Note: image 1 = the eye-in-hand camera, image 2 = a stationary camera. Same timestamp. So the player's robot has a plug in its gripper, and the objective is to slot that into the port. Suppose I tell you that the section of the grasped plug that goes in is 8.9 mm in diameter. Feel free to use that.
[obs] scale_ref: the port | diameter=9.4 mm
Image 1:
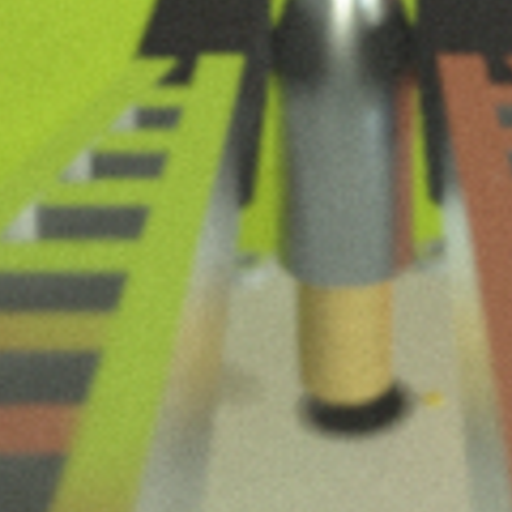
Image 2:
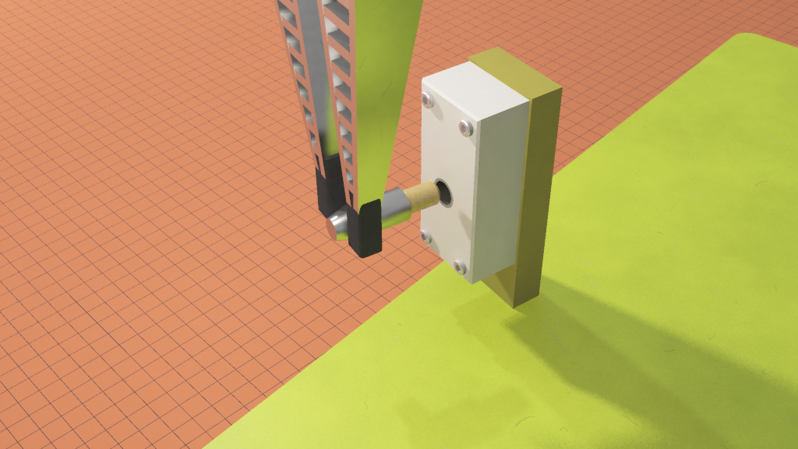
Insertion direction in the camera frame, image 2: [0.83, -0.36, 0.43]
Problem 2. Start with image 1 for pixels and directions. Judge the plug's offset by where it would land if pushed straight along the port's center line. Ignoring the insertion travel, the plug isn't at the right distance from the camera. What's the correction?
Move it farther from the camera.
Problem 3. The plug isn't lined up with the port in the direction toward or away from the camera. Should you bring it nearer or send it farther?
Farther
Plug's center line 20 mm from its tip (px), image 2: x=387, y=209
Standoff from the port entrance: 4.0 mm
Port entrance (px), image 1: x=355, y=405
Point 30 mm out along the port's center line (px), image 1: x=331, y=120
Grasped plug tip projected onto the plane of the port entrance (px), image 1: x=348, y=423
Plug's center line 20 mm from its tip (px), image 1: x=344, y=193
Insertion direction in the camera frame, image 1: [0.08, 0.95, 0.31]
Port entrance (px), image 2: x=443, y=193
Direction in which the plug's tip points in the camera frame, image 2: [0.86, -0.32, 0.39]
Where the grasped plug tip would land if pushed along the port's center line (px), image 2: x=444, y=187
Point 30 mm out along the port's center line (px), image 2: x=374, y=222
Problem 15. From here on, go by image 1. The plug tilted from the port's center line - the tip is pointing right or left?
Left
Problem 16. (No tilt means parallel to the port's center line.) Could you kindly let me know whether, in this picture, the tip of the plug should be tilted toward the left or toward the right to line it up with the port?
The tip should be tilted toward the right.
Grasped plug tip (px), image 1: x=345, y=386
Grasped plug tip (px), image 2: x=435, y=191
